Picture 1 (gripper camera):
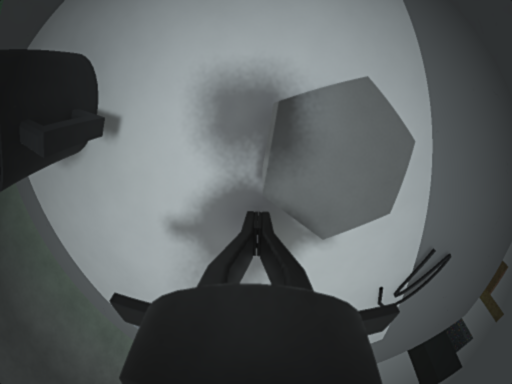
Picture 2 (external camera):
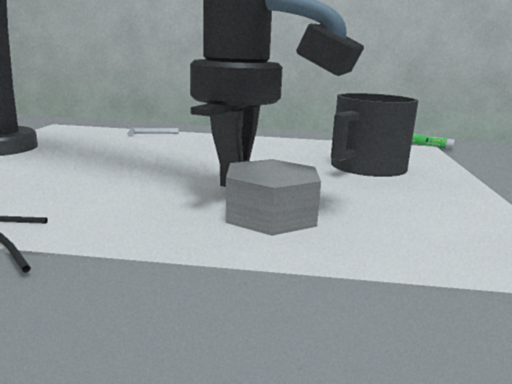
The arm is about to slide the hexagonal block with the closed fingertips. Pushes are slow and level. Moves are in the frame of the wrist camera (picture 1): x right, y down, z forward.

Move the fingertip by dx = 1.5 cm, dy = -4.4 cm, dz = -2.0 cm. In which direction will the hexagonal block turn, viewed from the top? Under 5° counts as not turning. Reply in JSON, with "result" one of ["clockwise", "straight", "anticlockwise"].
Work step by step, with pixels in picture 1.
The push goes from [257, 225] to [283, 154].
In picture 1, it goes mostly up.
The center of mass is at [334, 155]. Projected to the push's height, it's at [327, 149].
The push's line passes left of the center of mass.
Pushing up, left of the center of mass, turns it clockwise.
Answer: {"result": "clockwise"}
